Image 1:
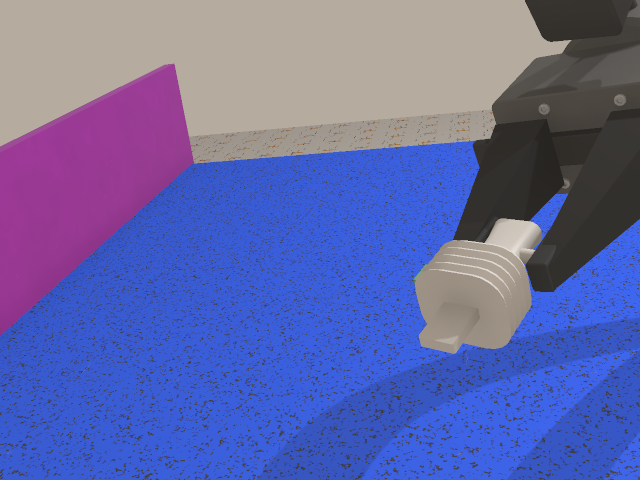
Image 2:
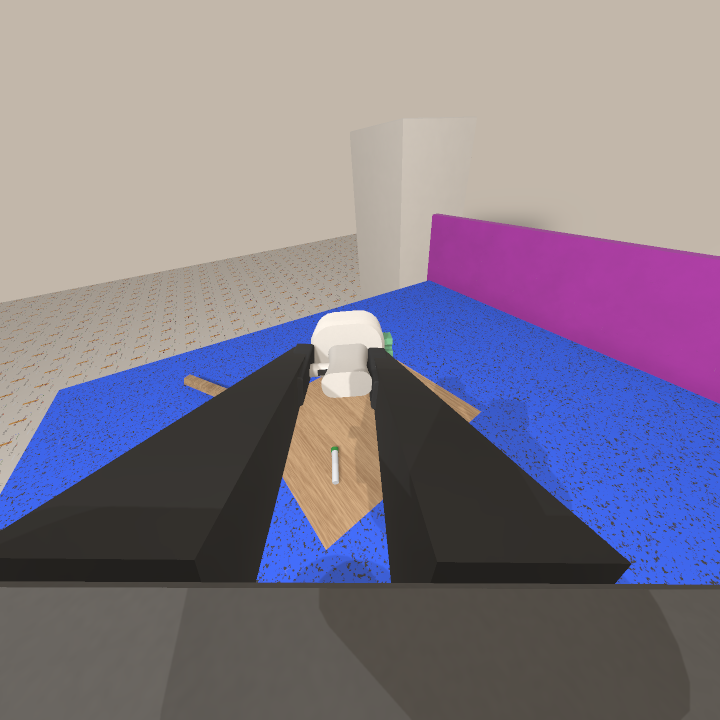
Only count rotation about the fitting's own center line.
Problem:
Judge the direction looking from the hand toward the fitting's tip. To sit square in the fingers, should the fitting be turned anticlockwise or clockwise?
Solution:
Clockwise
